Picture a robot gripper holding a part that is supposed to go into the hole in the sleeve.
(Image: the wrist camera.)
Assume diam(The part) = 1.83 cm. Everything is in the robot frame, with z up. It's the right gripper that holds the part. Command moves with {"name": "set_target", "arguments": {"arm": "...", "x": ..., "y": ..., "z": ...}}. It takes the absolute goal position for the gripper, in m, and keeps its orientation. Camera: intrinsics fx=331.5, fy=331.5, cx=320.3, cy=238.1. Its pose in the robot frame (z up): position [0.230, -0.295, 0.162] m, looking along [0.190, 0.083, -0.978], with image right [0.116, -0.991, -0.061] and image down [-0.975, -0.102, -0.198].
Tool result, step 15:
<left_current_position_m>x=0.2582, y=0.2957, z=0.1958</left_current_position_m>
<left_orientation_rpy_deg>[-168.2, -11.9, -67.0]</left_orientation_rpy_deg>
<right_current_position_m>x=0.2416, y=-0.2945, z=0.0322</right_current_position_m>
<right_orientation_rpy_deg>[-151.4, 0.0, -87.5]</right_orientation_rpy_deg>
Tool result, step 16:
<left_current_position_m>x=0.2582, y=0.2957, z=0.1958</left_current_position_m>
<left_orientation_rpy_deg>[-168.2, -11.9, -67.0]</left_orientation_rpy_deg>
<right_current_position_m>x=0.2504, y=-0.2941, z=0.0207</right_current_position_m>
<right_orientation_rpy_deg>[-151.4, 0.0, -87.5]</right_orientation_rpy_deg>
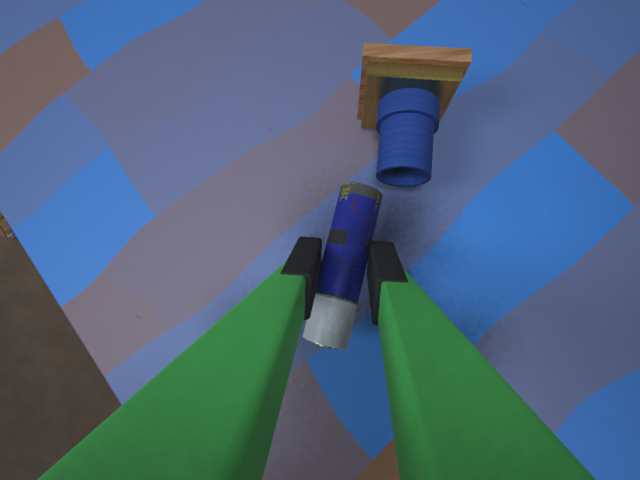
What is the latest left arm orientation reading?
[-168.2, -11.9, -67.0]
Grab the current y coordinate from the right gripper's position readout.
-0.2941 m
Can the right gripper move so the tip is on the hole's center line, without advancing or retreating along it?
{"name": "set_target", "arguments": {"arm": "right", "x": 0.2504, "y": -0.3115, "z": 0.0188}}
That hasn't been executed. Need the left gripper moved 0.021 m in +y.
{"name": "set_target", "arguments": {"arm": "left", "x": 0.2582, "y": 0.3167, "z": 0.1958}}
